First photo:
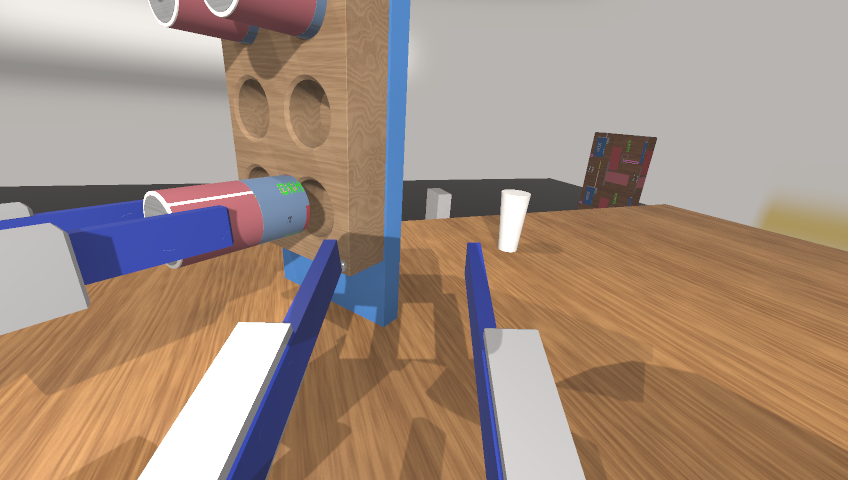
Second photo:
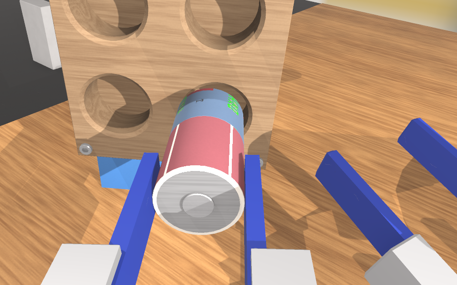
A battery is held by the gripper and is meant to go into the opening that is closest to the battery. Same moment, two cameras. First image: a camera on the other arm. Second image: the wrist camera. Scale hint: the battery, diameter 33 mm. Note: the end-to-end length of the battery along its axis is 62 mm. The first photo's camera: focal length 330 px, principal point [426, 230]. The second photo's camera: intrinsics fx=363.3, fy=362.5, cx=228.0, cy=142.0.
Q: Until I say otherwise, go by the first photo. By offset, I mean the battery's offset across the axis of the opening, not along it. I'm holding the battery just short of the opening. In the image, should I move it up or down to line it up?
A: down
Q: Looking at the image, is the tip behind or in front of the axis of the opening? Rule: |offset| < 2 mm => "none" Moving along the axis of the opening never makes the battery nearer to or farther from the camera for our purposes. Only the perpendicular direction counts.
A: none
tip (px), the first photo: [291, 204]
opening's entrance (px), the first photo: [311, 209]
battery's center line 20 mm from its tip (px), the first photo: [256, 211]
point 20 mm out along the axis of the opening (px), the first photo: [280, 216]
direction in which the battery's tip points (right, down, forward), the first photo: [0.56, -0.24, 0.79]
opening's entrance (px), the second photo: [215, 115]
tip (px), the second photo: [210, 118]
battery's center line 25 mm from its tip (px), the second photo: [206, 146]
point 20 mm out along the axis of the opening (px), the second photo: [213, 136]
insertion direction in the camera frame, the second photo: [0.03, -0.56, 0.83]
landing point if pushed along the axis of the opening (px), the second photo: [211, 107]
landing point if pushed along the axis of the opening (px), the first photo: [308, 200]
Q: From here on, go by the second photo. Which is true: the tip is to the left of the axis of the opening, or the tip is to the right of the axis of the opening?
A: left
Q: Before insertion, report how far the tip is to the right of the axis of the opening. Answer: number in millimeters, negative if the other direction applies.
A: -3
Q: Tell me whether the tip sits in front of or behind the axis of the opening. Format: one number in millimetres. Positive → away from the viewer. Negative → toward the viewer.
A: -5
